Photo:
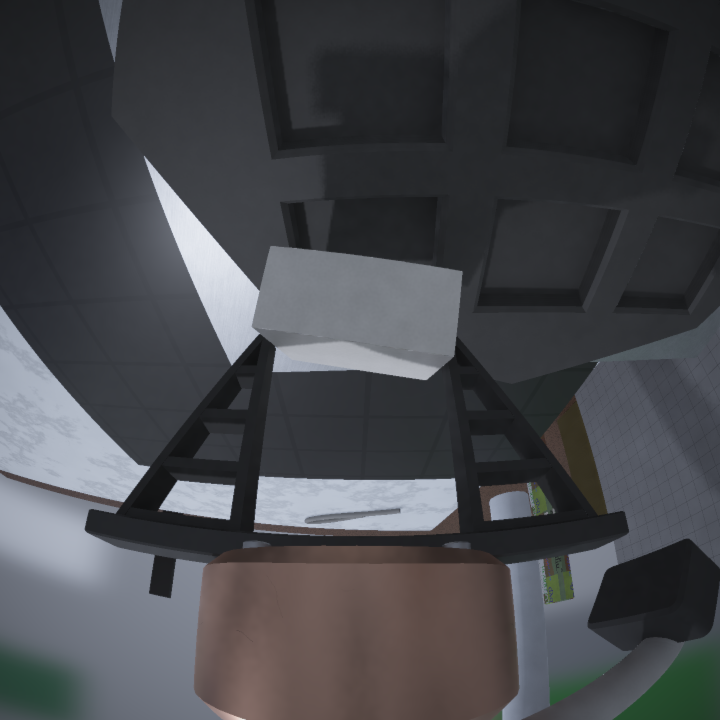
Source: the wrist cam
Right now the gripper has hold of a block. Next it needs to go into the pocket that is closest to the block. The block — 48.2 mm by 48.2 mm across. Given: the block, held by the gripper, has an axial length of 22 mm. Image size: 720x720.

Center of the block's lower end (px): (366, 288)
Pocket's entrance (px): (367, 262)
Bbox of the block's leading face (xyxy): [270, 245, 462, 321]
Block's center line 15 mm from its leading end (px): (358, 336)
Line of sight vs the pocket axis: 38°
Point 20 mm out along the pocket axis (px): (368, 300)
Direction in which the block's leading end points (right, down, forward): [0.16, -0.98, 0.15]
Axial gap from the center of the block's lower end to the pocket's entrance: 21 mm
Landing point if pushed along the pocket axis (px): (366, 247)
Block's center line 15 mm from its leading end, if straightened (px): (367, 324)

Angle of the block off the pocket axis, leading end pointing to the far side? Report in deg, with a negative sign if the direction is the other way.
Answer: -29

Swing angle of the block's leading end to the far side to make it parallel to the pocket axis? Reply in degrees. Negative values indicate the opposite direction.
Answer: 29

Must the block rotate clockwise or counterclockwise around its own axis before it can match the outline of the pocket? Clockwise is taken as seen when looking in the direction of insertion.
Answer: Counterclockwise

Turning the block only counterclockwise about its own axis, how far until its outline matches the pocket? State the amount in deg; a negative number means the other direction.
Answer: 4

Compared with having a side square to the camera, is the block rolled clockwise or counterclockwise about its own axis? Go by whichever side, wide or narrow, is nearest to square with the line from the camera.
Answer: Counterclockwise

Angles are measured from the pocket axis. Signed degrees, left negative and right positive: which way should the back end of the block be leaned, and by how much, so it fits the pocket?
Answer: +9°

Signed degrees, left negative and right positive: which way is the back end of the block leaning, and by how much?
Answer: -9°

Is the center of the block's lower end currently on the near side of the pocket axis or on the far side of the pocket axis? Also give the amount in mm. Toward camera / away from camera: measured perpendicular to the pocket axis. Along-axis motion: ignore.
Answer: 6 mm to the near side

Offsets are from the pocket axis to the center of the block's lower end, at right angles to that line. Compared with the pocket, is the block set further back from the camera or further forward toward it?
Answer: Further forward
